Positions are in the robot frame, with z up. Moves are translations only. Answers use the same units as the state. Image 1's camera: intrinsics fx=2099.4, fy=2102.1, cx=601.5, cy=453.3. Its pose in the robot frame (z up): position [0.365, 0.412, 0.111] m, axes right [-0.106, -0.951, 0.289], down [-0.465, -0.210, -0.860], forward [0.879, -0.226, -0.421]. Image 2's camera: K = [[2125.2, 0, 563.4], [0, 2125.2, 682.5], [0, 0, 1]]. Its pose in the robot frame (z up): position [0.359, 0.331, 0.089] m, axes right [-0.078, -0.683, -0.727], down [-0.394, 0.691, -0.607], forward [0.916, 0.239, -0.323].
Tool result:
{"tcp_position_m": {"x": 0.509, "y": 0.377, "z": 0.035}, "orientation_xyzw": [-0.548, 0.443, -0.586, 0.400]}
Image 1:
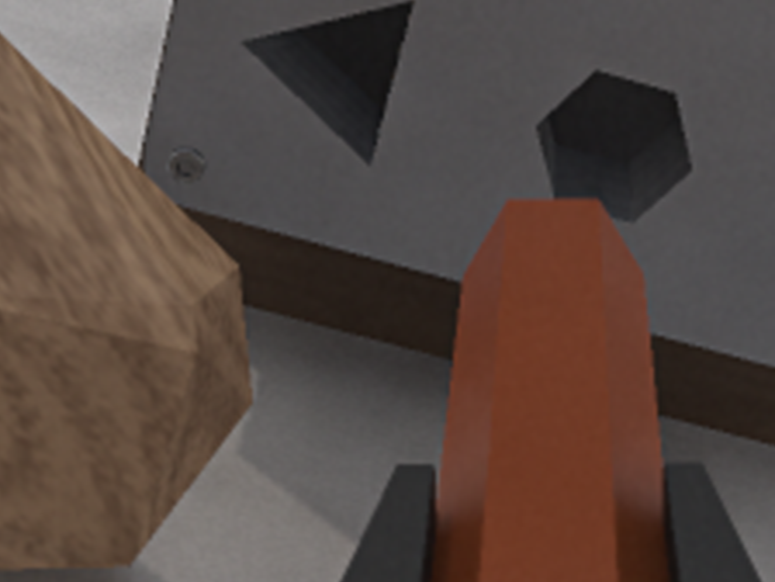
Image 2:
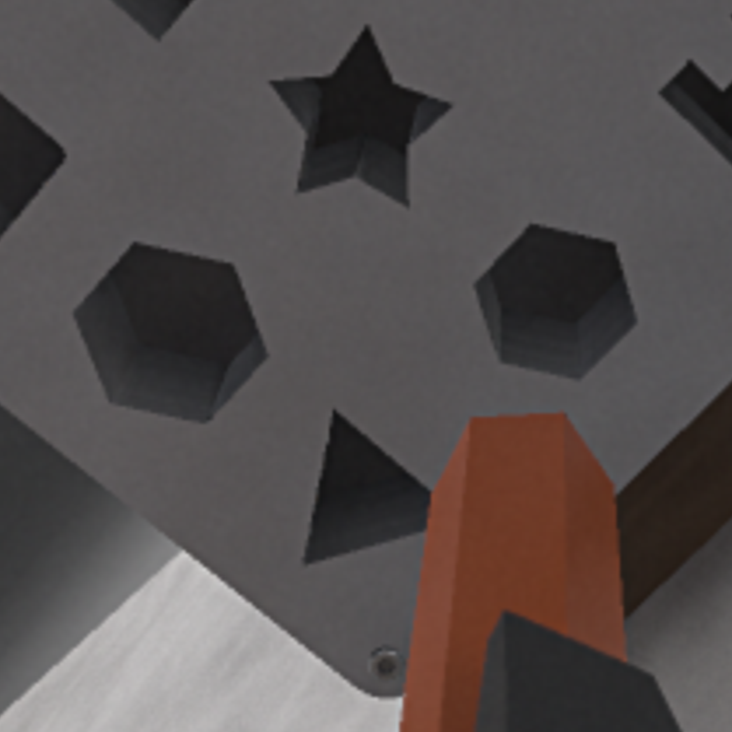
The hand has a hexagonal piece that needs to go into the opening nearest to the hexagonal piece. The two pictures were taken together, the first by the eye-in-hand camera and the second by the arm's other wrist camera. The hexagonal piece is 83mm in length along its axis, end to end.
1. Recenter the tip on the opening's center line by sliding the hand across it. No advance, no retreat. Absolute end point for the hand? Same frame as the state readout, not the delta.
{"x": 0.508, "y": 0.370, "z": 0.036}
